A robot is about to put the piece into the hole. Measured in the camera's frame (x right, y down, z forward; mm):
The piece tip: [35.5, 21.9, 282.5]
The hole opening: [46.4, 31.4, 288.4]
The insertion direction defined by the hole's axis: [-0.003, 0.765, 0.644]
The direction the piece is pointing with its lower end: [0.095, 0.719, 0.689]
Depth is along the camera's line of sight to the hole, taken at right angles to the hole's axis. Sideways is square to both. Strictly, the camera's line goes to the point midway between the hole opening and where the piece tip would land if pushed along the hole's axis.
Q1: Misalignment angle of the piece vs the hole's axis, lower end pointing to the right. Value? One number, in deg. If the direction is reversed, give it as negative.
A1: 4.7

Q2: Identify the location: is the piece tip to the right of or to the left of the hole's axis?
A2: left

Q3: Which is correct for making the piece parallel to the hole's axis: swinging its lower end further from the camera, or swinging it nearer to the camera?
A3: nearer
